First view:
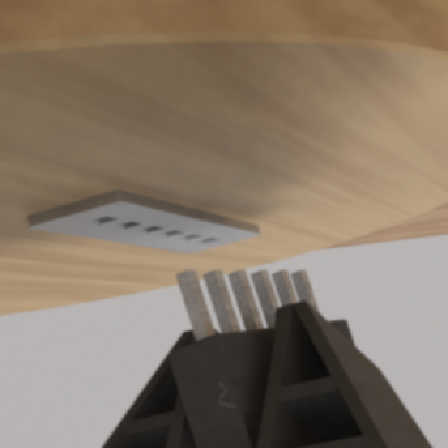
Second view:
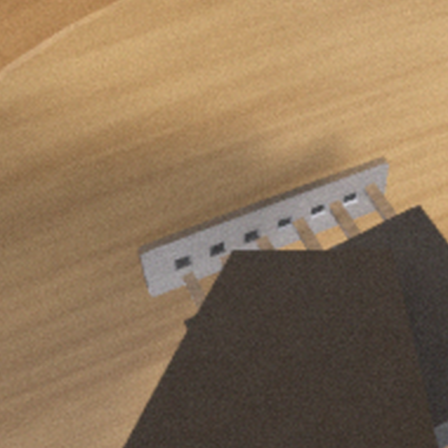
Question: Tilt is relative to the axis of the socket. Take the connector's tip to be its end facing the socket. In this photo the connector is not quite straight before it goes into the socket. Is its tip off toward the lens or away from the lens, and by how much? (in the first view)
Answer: Away from the lens, 2°

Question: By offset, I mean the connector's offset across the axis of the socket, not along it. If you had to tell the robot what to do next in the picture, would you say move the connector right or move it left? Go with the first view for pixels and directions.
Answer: I'd say move it left.

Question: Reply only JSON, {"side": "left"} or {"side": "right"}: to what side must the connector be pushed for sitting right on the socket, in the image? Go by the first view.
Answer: {"side": "left"}

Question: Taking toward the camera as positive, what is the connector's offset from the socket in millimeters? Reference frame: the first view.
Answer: 6 mm

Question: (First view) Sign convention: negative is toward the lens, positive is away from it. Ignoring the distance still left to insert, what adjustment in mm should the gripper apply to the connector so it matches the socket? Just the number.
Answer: 6

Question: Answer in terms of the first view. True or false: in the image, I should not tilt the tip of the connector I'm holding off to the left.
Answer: True
